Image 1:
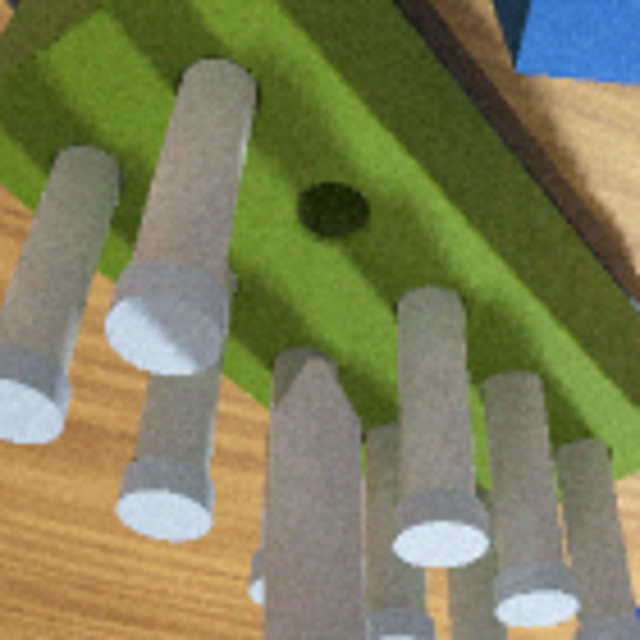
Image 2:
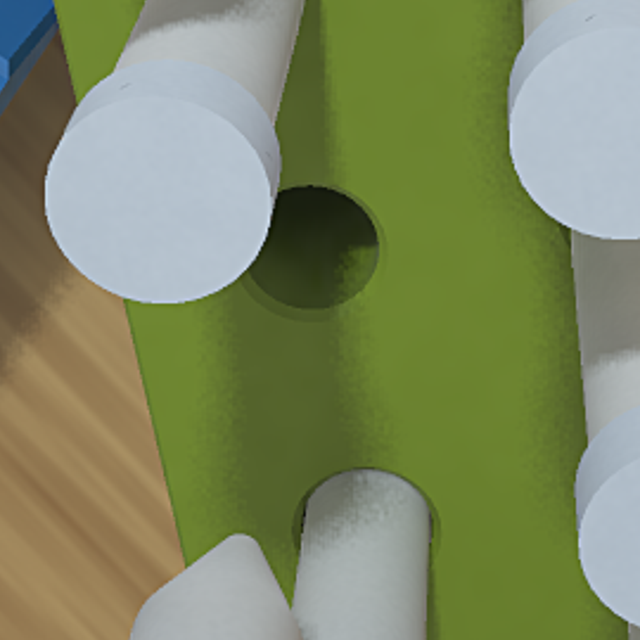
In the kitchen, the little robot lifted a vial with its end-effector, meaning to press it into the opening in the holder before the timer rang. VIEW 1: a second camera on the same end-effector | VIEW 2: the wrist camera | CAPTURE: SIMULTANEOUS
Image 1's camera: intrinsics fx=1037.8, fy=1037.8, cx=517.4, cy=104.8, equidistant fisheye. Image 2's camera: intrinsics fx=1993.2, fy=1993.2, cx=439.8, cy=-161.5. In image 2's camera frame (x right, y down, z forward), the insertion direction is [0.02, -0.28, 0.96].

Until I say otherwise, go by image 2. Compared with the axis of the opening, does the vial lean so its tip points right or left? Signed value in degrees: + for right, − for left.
+2
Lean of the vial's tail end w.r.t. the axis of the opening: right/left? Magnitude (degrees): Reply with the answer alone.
2° left
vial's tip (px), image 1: [316, 365]
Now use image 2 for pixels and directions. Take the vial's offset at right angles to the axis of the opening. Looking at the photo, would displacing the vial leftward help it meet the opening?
No
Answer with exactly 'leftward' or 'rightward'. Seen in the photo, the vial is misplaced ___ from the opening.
leftward
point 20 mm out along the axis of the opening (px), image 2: [289, 367]
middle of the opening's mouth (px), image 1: [332, 214]
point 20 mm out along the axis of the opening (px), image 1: [326, 300]
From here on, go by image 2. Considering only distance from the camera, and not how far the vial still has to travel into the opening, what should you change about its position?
Move it closer to the camera
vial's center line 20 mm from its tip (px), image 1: [314, 482]
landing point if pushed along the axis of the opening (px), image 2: [288, 300]
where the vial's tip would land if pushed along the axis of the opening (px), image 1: [328, 190]
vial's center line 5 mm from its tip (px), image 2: [230, 594]
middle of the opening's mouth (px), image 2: [309, 252]
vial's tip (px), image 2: [240, 551]
